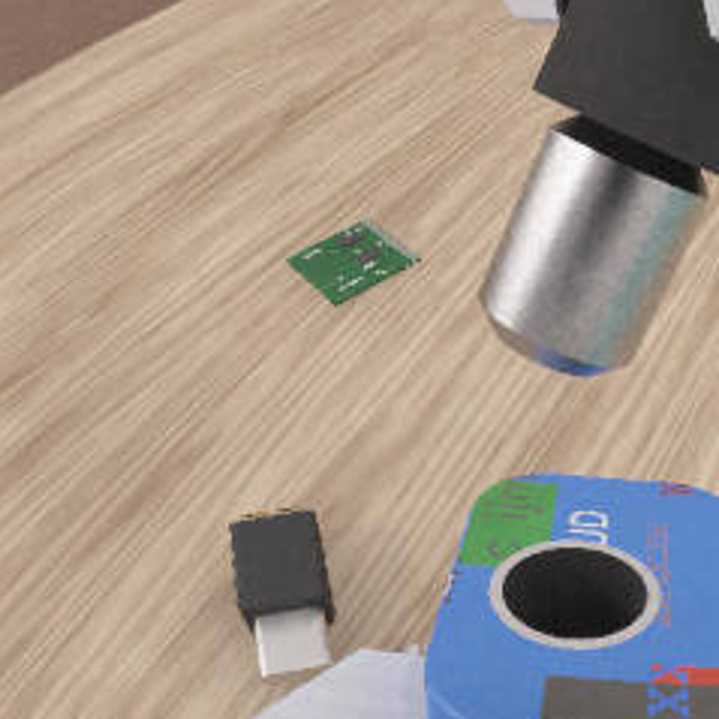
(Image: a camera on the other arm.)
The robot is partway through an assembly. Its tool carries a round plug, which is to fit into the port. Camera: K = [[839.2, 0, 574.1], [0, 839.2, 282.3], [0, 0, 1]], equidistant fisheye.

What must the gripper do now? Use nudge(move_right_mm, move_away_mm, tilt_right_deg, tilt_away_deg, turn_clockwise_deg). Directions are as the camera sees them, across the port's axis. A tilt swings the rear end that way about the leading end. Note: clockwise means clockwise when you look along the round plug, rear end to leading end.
nudge(2.8, 1.7, -21, -5, 0)
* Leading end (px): (546, 346)
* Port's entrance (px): (575, 591)
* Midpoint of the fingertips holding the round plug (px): (670, 24)
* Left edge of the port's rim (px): (502, 586)
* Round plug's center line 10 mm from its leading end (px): (613, 198)
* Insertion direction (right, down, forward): [-0.05, 0.94, 0.33]
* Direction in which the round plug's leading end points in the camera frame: [-0.40, 0.89, 0.23]
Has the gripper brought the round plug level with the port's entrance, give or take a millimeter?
No
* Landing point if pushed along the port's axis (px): (536, 603)
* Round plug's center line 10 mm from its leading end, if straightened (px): (553, 187)
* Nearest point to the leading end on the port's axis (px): (592, 338)
